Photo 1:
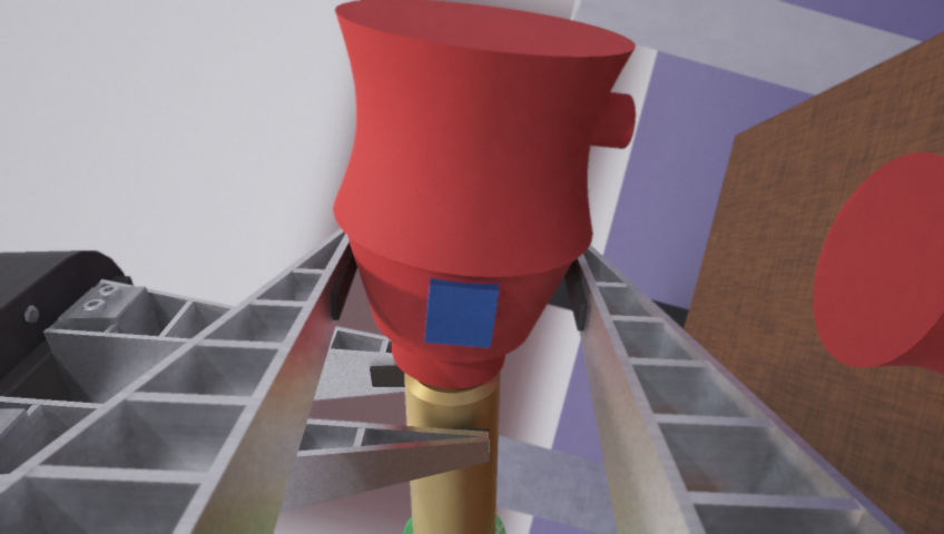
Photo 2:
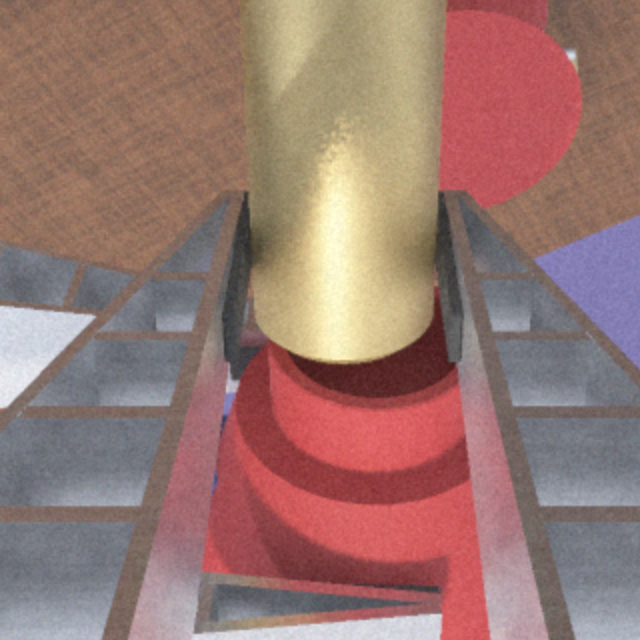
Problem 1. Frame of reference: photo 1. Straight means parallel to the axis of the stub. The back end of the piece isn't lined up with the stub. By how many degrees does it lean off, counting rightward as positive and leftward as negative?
+6.0°
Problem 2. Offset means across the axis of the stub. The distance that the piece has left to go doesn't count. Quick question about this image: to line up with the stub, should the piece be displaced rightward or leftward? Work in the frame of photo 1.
It should be displaced rightward.
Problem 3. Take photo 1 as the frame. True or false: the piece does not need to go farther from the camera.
True
